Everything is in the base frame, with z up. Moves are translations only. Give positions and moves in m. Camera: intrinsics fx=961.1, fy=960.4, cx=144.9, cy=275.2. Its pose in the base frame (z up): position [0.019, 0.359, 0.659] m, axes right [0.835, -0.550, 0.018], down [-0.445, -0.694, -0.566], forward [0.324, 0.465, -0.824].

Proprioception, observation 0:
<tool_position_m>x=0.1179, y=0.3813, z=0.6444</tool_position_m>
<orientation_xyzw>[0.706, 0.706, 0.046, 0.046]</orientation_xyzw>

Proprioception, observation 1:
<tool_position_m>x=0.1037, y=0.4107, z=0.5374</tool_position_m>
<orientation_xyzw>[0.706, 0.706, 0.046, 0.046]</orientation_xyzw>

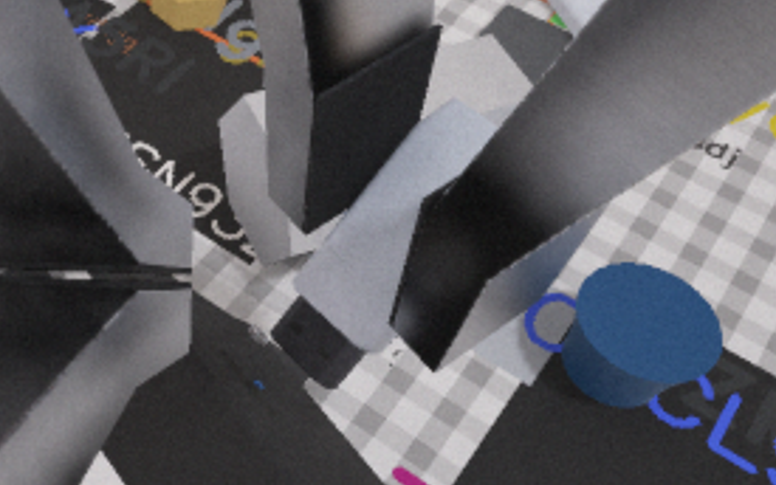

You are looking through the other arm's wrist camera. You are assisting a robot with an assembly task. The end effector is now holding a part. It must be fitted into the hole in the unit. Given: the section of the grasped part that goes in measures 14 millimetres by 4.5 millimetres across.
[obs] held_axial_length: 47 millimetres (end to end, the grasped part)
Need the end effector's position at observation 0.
x=0.1179, y=0.3813, z=0.6444
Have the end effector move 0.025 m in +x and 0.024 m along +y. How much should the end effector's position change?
x=0.0250, y=0.0240, z=0.0000
